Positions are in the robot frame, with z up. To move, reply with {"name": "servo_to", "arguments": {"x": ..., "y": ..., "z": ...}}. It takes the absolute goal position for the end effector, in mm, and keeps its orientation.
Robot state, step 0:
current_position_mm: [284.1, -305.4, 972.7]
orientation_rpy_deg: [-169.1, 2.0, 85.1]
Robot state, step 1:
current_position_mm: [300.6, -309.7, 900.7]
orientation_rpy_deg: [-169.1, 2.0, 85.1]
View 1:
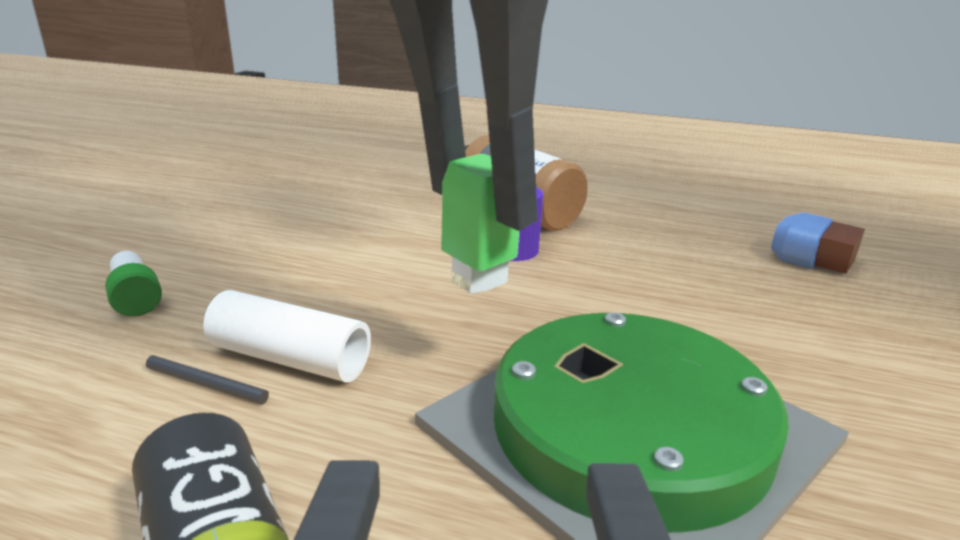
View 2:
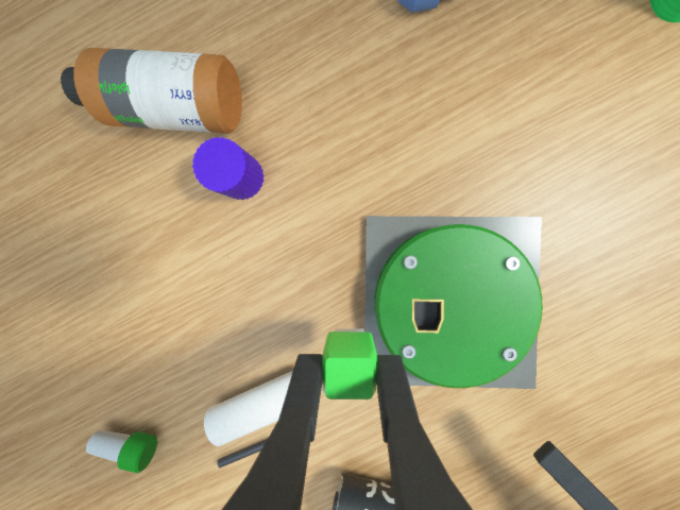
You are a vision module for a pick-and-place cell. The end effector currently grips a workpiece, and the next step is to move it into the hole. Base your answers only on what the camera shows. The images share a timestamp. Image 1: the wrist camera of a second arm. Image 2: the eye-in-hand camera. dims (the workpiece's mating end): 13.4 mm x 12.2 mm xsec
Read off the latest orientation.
[-169.1, 2.0, 85.1]

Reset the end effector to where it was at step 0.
{"name": "servo_to", "arguments": {"x": 284.1, "y": -305.4, "z": 972.7}}

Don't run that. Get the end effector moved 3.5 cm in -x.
{"name": "servo_to", "arguments": {"x": 265.6, "y": -309.7, "z": 900.7}}
